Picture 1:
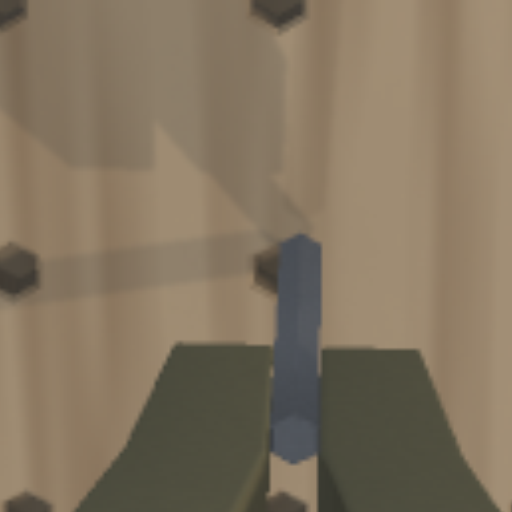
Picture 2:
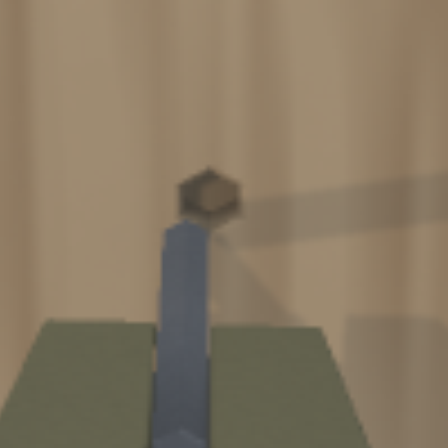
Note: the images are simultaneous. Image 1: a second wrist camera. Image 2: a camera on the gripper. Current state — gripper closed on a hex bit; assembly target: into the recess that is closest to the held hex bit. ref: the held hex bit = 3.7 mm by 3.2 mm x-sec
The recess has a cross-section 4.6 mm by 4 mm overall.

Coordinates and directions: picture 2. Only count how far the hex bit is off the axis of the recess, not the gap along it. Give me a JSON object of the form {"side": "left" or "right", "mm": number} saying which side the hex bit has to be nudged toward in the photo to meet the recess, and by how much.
{"side": "right", "mm": 2}
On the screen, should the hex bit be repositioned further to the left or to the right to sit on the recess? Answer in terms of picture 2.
It should be repositioned further to the right.
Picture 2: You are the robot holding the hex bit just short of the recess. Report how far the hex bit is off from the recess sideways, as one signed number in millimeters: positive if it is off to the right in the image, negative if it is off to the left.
-2 mm
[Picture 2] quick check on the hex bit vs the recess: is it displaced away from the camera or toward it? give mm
away from the camera, 2 mm
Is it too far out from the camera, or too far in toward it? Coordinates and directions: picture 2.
Too far out from the camera, 2 mm.
